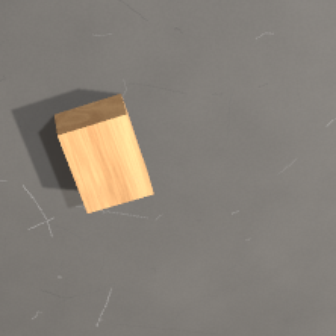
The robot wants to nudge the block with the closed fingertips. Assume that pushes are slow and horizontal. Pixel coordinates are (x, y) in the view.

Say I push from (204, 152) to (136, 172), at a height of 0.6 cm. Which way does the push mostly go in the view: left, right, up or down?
left

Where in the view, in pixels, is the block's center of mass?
(104, 154)

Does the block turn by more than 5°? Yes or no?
Yes
